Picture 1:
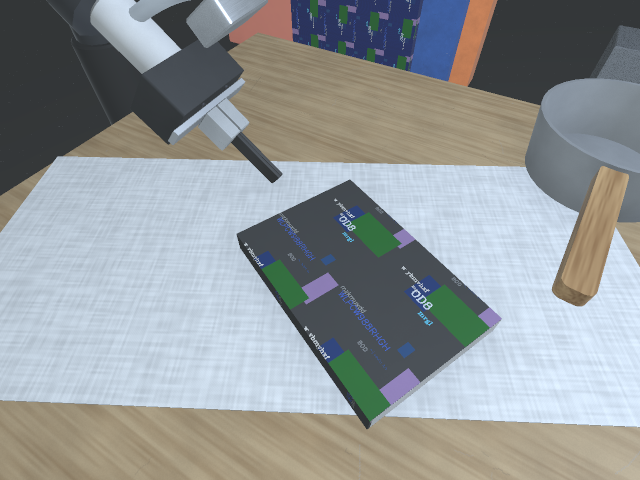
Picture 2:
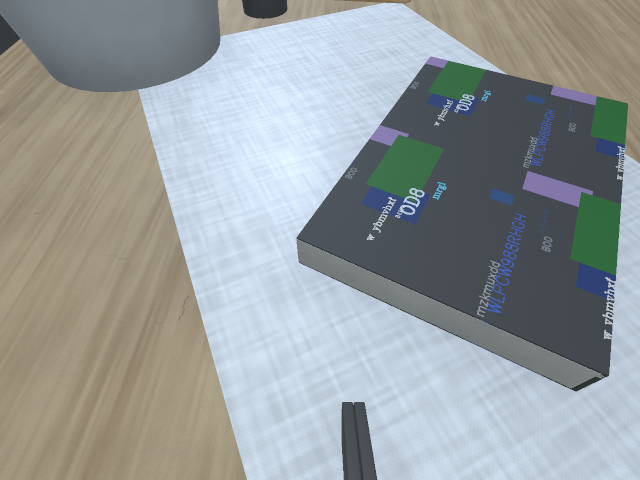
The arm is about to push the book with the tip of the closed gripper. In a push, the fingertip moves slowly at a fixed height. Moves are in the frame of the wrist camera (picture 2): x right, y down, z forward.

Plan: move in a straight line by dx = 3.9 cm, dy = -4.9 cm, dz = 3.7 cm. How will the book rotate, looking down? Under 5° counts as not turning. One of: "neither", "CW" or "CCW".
neither
